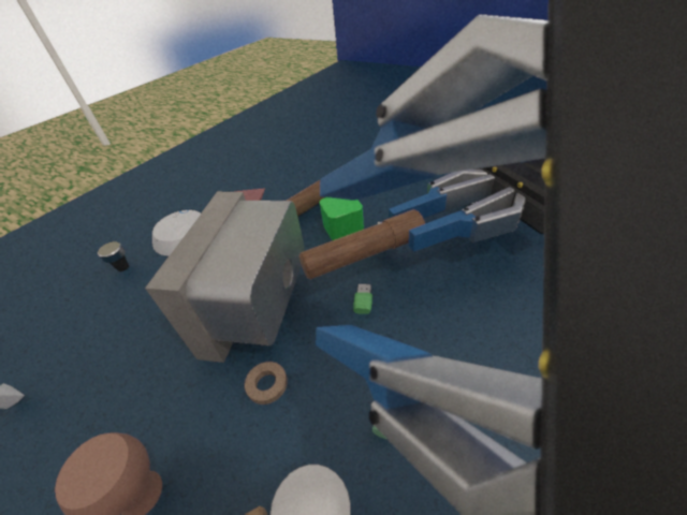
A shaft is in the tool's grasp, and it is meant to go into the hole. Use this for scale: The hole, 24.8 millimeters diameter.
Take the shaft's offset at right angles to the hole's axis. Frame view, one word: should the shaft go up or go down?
down

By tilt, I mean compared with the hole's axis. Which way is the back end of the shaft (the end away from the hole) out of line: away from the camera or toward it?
Away from the camera

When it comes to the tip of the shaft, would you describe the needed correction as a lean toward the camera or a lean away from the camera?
Away

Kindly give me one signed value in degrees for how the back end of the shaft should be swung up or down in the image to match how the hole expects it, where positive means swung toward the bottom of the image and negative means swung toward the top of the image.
+24°

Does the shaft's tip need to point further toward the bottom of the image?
No

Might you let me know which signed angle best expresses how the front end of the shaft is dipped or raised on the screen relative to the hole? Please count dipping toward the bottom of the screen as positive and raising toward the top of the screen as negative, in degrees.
+24°
